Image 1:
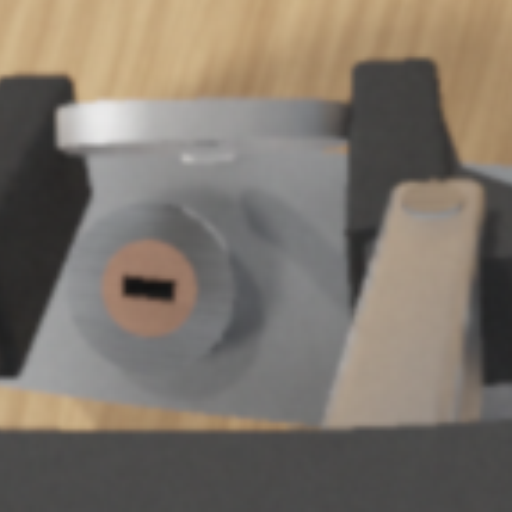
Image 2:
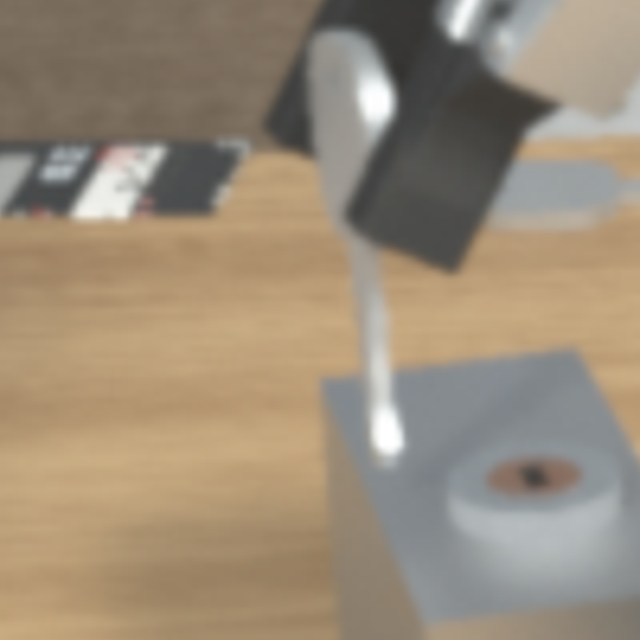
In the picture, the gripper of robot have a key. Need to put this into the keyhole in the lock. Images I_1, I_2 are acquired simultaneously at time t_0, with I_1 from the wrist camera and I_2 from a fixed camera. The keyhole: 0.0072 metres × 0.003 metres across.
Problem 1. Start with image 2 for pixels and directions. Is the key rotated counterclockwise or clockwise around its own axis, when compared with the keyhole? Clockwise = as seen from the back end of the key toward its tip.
Counterclockwise
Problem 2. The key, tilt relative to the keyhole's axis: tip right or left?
Right
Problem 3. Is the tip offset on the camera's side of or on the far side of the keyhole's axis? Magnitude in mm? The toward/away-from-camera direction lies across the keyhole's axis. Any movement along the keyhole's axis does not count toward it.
3.1 mm to the far side
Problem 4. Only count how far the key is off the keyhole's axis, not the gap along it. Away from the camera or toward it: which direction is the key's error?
Away from the camera.
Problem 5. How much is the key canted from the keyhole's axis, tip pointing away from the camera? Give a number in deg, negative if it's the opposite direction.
-9
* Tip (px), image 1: (205, 153)
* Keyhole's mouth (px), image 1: (148, 288)
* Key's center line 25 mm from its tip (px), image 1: (205, 141)
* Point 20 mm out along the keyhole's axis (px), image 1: (110, 296)
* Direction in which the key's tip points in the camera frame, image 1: [-0.16, 0.17, 0.97]
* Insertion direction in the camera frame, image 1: [0.00, 0.18, 0.98]
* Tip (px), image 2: (385, 465)
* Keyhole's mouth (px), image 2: (534, 476)
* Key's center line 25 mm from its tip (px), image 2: (367, 274)
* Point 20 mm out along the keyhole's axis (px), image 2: (526, 331)
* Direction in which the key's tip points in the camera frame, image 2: [0.09, 0.94, 0.33]
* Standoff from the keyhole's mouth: 1.5 mm
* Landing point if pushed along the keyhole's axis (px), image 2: (386, 476)
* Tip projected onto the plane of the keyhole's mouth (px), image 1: (207, 154)
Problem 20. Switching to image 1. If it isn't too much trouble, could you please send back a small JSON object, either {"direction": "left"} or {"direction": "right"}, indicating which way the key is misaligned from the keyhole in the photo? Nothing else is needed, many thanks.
{"direction": "right"}
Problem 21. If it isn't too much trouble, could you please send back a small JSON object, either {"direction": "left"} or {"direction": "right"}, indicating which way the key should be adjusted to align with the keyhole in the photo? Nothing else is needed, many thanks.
{"direction": "left"}
